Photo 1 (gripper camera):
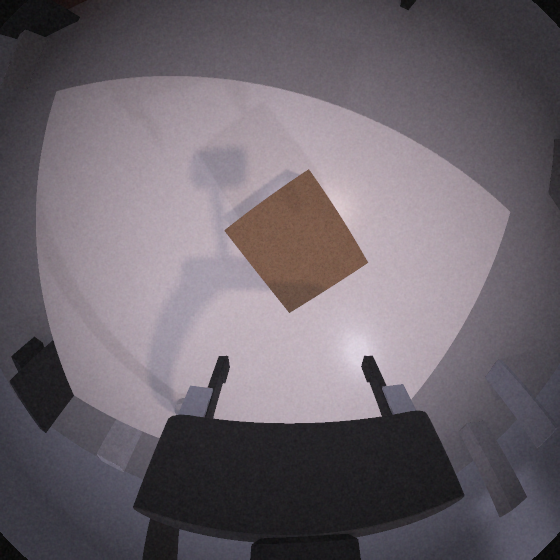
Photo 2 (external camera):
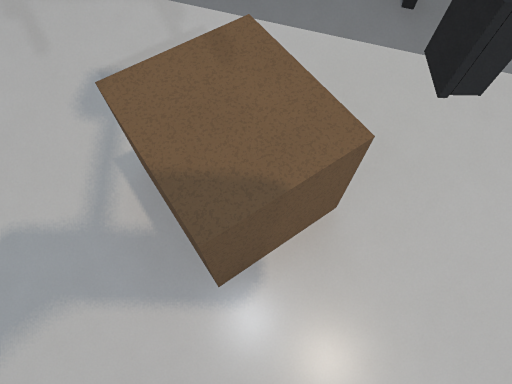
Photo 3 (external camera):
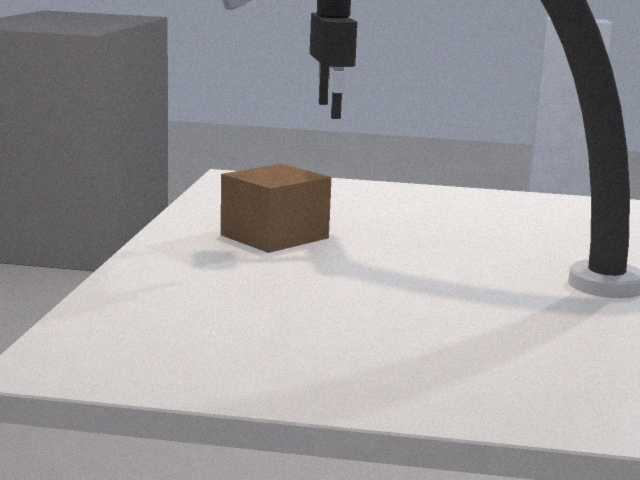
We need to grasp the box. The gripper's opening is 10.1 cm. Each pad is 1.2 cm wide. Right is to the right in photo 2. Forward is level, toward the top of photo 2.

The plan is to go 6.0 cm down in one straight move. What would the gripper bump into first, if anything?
Nothing
